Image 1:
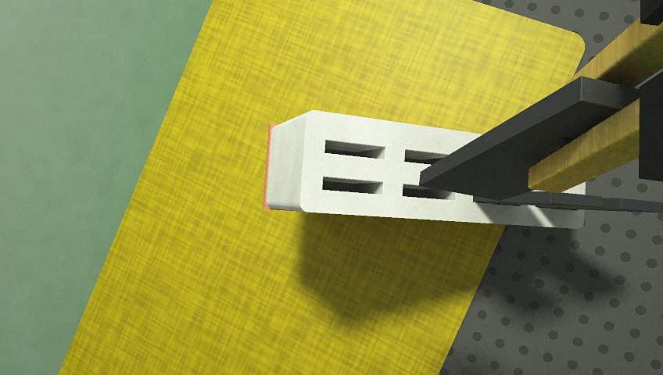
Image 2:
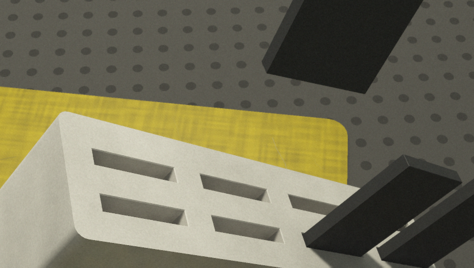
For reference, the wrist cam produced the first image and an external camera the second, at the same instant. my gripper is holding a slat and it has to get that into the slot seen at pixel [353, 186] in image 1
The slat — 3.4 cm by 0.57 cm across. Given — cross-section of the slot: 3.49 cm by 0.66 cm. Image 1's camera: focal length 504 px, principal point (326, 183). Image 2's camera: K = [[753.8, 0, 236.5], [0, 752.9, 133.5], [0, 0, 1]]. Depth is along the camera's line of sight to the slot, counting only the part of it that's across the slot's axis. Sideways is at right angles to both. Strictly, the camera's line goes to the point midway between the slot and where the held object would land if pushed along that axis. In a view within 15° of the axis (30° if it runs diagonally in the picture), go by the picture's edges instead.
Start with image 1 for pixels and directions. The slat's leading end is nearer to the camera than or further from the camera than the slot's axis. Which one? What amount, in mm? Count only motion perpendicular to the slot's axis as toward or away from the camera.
further, 10.3 mm
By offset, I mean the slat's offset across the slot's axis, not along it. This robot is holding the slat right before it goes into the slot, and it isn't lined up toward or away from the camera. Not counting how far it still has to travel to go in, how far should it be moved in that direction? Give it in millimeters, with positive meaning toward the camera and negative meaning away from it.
+10.3 mm
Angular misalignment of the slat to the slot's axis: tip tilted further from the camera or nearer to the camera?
further
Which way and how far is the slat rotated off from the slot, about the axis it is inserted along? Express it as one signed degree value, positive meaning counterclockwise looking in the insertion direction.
-7°
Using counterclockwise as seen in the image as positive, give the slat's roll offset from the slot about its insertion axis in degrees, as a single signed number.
-7
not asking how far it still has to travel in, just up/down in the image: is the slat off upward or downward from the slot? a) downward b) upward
a
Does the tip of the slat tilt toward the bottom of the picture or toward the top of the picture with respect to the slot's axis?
down
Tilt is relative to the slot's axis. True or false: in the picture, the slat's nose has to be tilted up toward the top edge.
True
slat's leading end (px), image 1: (460, 186)
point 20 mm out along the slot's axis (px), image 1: (371, 185)
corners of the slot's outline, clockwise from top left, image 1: (323, 176), (383, 182), (382, 194), (322, 189)
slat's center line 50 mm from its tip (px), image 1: (533, 155)
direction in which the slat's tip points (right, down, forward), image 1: [-0.18, 0.19, 0.97]
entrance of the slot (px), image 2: (146, 210)
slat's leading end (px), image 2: (314, 78)
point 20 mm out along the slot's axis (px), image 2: (178, 177)
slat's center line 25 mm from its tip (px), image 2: (353, 8)
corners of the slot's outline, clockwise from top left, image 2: (100, 194), (184, 210), (188, 226), (103, 210)
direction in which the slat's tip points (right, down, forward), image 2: [-0.38, 0.74, 0.55]
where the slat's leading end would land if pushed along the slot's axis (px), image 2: (170, 215)
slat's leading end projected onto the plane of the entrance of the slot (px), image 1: (371, 188)
